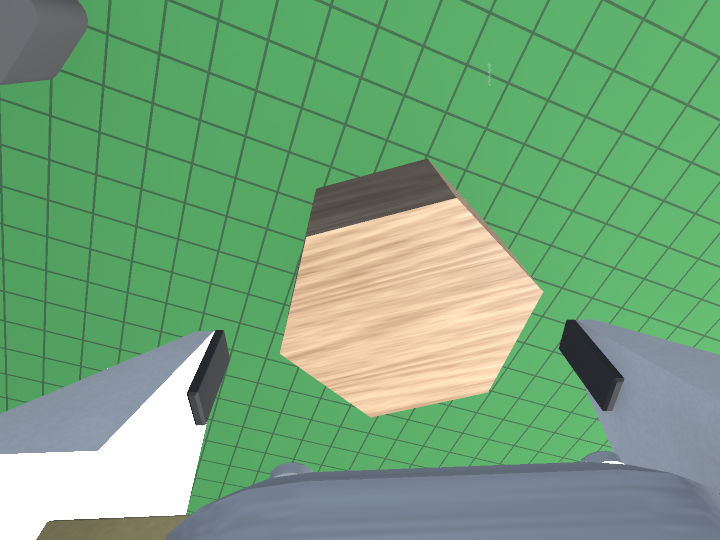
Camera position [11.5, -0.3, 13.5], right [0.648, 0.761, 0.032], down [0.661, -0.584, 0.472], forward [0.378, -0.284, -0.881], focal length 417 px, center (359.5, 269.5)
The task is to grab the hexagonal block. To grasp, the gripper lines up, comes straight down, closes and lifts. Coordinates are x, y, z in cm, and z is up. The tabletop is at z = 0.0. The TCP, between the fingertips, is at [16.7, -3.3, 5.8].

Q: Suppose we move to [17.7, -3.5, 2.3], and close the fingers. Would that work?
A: Yes.
